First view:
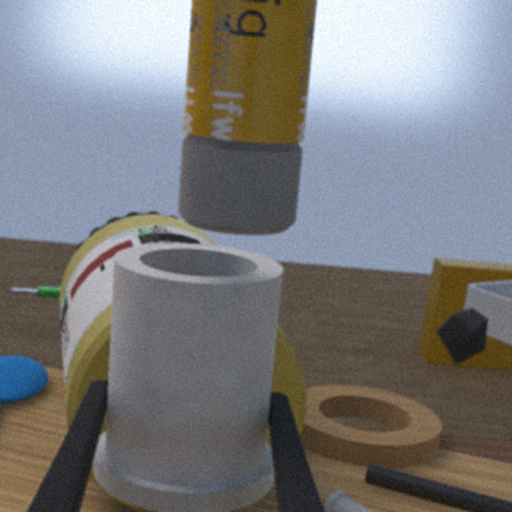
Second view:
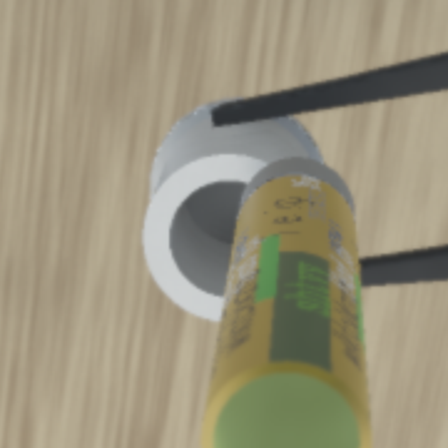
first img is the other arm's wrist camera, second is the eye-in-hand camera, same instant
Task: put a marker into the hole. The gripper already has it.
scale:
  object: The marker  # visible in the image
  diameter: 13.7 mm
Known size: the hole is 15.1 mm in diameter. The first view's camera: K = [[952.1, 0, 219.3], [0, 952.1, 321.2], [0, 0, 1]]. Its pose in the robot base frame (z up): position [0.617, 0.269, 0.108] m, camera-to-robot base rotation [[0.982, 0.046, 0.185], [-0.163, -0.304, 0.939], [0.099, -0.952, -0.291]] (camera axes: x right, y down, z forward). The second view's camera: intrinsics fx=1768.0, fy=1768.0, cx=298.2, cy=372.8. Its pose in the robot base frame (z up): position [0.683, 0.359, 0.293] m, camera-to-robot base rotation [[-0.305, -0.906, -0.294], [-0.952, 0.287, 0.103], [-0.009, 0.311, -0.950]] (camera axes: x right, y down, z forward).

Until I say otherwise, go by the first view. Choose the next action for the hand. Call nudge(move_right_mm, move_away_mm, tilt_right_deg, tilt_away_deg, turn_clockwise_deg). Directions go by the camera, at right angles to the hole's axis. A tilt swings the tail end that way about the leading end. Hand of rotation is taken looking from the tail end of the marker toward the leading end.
nudge(-4.2, 9.1, 0, 0, 0)
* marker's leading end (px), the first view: [236, 224]
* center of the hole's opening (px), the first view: [198, 262]
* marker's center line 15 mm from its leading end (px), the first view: [246, 92]
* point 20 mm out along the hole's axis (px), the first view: [210, 101]
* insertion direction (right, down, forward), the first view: [-0.08, 0.96, 0.29]
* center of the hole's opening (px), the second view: [229, 239]
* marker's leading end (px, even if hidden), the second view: [297, 211]
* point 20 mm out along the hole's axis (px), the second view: [221, 285]
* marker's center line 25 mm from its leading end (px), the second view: [294, 270]
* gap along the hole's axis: 6.9 mm
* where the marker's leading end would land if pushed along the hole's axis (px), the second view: [297, 197]
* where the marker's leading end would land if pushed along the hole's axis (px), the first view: [231, 282]

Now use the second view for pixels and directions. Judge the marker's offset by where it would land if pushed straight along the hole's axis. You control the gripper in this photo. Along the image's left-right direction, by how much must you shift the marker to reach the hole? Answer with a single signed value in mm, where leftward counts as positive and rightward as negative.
+8.4 mm

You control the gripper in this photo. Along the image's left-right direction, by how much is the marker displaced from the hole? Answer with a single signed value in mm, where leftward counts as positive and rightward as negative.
-8.4 mm
